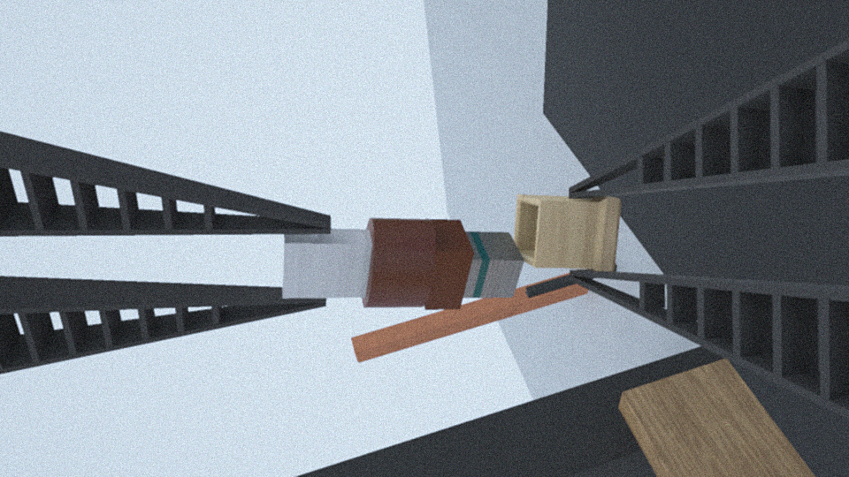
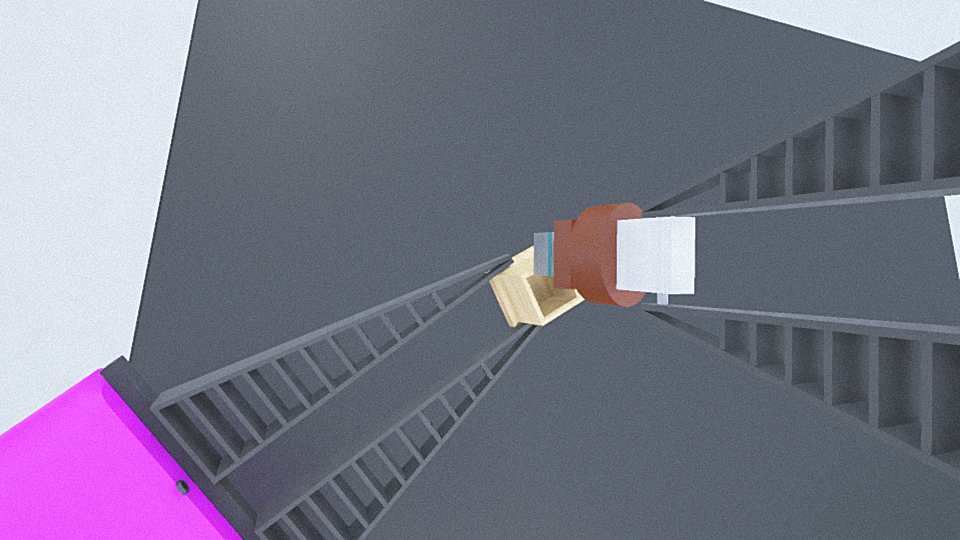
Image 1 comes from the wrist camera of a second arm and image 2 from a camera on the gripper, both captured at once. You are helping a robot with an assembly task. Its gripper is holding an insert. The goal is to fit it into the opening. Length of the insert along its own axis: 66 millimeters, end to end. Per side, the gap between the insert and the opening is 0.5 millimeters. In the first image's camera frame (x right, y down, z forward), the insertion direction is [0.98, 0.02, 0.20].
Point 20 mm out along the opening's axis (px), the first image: [458, 227]
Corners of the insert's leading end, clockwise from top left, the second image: [533, 234], [568, 234], [568, 273], [533, 274]
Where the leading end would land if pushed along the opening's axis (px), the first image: [519, 264]
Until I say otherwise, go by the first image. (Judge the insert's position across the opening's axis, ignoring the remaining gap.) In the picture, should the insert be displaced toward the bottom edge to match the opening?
No
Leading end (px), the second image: [551, 254]
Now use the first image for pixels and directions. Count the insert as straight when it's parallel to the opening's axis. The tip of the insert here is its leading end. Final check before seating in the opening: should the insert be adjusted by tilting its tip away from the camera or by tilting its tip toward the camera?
It should be adjusted by tilting its tip 2.3° toward the camera.
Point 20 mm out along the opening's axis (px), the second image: [587, 289]
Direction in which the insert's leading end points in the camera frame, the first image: [0.97, 0.02, 0.24]
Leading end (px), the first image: [511, 264]
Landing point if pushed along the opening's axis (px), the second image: [547, 254]
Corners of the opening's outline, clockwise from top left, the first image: [518, 201], [537, 206], [533, 259], [514, 250]
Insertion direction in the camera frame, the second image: [-0.43, -0.01, 0.90]
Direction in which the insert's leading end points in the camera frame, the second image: [-0.39, -0.03, 0.92]
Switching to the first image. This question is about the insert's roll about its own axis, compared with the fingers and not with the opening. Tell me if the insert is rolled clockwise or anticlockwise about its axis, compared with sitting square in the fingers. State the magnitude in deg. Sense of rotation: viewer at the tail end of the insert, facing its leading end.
0.0°
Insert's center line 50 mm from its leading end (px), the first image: [341, 263]
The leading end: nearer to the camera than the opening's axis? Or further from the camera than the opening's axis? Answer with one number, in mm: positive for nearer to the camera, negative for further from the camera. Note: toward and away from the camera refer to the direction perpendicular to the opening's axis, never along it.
-4.8
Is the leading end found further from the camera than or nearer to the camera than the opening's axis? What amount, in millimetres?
Further, 4.8 mm
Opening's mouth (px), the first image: [525, 229]
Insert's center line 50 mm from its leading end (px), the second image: [643, 255]
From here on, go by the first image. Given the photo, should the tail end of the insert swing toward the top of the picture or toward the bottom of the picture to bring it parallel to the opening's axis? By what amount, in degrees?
Up, 0.5°
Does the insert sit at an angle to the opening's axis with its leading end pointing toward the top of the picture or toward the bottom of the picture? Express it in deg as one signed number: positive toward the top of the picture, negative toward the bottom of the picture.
0.5
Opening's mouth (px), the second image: [553, 287]
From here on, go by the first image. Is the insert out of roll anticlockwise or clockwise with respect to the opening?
Clockwise
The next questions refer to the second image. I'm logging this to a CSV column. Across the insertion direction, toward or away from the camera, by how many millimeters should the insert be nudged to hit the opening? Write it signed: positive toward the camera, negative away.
-2.4
